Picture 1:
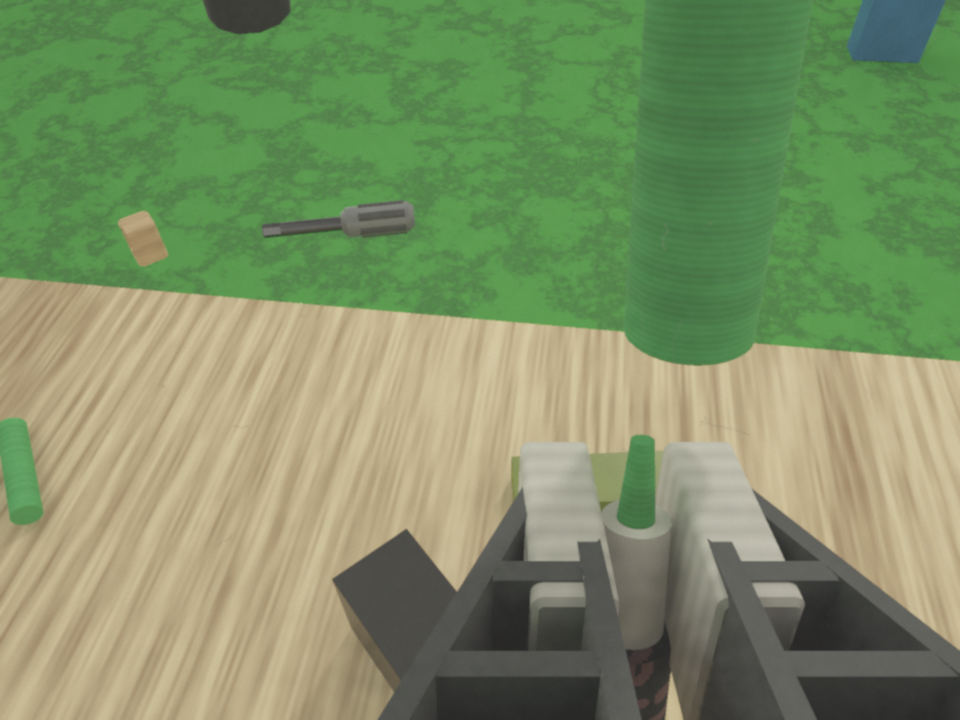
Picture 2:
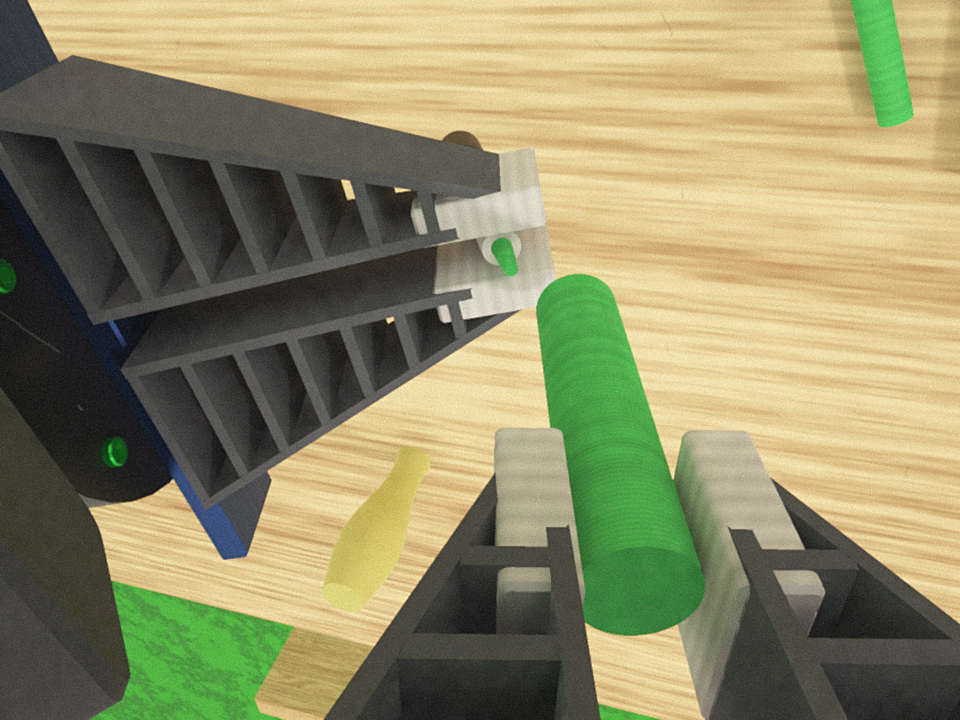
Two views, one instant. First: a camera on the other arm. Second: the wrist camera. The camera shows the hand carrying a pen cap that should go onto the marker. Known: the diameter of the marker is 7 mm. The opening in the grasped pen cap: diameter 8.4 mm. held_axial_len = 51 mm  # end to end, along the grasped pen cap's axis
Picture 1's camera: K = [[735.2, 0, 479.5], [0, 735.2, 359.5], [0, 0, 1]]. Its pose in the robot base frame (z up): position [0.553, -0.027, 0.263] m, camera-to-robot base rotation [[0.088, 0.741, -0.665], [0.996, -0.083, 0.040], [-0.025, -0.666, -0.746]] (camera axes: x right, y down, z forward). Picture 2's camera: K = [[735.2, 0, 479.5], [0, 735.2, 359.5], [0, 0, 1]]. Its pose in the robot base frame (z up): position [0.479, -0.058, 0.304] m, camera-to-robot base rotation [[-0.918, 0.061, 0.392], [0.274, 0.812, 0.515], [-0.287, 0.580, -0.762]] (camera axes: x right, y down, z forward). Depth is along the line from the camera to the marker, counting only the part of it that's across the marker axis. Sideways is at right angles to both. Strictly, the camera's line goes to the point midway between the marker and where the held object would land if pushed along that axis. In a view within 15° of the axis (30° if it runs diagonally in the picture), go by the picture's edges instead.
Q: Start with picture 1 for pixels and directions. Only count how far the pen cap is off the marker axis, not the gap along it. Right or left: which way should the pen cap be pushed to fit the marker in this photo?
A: It should be pushed to the left.
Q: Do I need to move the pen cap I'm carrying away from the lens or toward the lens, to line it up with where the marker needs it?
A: I need to move it toward the lens.
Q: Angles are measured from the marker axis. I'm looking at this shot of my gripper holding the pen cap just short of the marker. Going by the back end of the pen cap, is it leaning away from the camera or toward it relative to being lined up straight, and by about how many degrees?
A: Toward the camera, 9°
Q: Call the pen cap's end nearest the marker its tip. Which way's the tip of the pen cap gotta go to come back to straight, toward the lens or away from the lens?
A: Toward
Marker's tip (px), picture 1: (642, 439)
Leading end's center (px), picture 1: (687, 334)
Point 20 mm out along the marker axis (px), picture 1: (663, 208)
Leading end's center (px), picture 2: (575, 308)
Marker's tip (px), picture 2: (511, 270)
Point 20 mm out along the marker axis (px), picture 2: (541, 338)
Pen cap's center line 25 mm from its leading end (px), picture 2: (598, 411)
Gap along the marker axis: 7 mm
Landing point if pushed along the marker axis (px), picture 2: (563, 286)
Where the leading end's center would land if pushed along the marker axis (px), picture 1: (680, 403)
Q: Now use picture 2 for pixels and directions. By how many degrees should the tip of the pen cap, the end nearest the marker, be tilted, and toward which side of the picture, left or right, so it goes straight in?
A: 8° to the left
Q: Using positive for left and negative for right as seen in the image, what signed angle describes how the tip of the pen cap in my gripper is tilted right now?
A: -8°
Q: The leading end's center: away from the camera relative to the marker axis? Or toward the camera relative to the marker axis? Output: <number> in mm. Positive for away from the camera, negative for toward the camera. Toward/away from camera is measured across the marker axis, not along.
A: 7
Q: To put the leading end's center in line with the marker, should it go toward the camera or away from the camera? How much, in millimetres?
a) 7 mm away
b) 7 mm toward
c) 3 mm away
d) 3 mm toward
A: b
